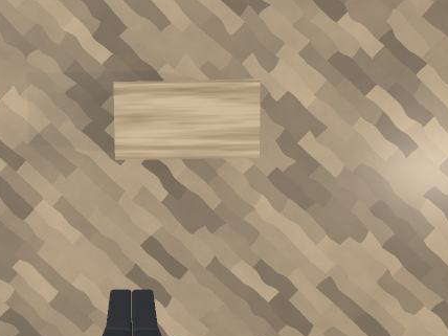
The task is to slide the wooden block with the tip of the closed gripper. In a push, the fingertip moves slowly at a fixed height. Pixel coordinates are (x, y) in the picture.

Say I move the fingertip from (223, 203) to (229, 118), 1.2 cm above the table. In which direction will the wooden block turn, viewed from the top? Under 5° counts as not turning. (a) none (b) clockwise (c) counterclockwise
c
